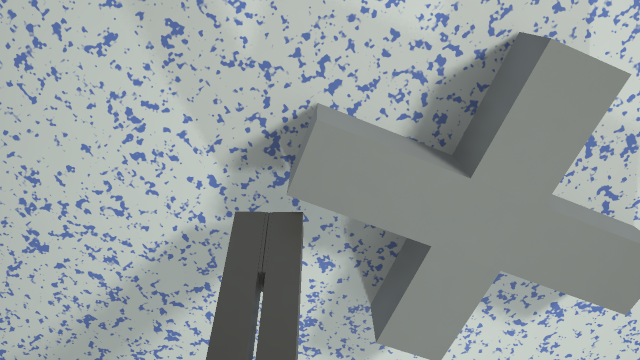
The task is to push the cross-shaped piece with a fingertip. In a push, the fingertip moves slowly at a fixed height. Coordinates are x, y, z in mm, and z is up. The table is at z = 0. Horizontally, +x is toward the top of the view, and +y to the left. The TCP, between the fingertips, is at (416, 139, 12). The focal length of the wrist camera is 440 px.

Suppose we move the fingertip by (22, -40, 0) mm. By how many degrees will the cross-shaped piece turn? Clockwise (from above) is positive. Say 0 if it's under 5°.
25

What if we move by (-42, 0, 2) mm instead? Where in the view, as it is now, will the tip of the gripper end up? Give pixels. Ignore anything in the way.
(275, 326)
